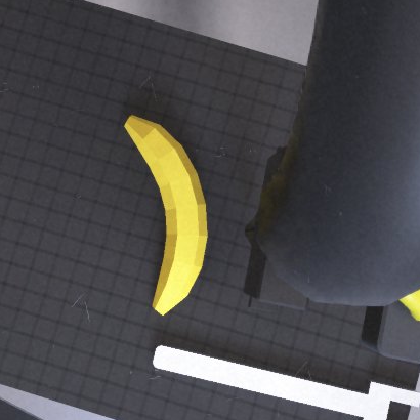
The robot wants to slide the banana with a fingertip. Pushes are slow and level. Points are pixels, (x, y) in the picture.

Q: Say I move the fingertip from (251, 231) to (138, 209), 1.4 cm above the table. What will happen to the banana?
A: It slides, and turns clockwise by about 30° (seen from above).
